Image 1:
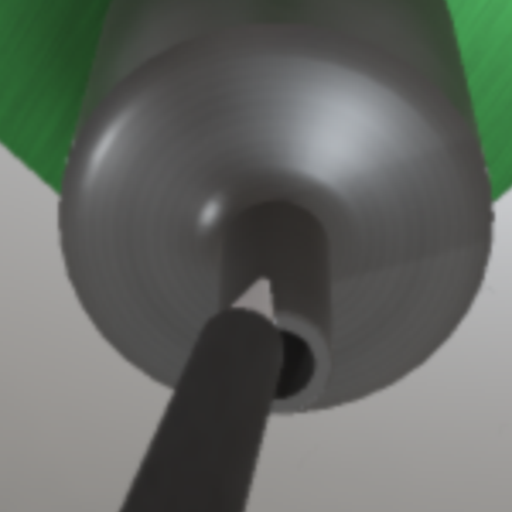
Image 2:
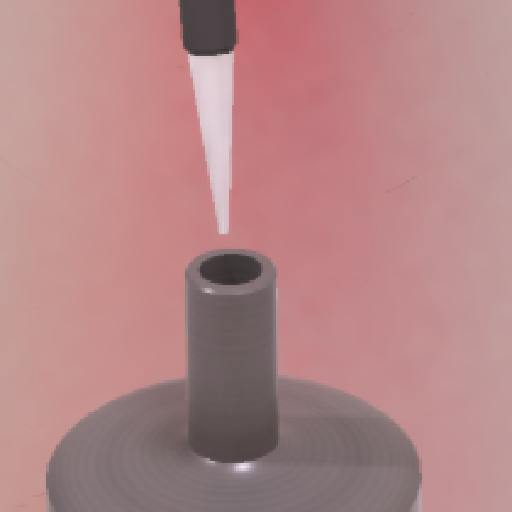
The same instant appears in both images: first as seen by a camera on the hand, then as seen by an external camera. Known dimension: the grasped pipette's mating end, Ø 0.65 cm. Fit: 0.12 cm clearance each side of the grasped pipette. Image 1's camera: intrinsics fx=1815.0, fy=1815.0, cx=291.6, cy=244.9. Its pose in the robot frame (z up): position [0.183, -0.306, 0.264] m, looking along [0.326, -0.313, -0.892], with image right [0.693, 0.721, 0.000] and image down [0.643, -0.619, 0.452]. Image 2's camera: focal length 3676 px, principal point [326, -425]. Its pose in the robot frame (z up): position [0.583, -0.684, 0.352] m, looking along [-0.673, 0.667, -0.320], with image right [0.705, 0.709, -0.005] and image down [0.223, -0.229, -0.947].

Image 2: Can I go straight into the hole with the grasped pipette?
Not yet. Tilt the grasped pipette's tail end 3 degrees right and 16 degrees to the near side, pivoting on its tip. Shift the grasped pipette 0.9 mm right and 9.8 mm to the near side. Then slide it straight in.
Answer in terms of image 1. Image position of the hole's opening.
[273, 364]
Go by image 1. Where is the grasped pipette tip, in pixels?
[263, 284]
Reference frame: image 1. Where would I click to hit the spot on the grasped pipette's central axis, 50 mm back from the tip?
[213, 426]
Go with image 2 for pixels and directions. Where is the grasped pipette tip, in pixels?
[223, 233]
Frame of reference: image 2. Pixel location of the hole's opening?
[230, 269]
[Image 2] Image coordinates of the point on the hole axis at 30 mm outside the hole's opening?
[227, 73]
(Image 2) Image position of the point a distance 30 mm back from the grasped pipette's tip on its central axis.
[208, 22]
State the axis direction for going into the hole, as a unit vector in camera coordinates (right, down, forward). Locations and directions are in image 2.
[0.01, 0.95, 0.32]
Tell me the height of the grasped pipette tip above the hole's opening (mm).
0.3 mm
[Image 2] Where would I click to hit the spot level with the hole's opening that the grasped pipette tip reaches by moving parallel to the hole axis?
[223, 235]
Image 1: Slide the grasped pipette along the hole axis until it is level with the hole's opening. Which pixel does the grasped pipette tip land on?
[263, 283]
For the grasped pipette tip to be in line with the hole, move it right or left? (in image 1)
right
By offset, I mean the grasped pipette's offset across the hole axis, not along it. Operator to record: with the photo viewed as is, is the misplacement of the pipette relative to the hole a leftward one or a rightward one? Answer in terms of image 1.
Leftward
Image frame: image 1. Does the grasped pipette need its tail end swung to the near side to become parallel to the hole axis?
no
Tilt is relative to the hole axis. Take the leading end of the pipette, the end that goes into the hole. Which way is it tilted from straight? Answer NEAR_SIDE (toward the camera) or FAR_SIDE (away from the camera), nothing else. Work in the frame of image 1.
FAR_SIDE
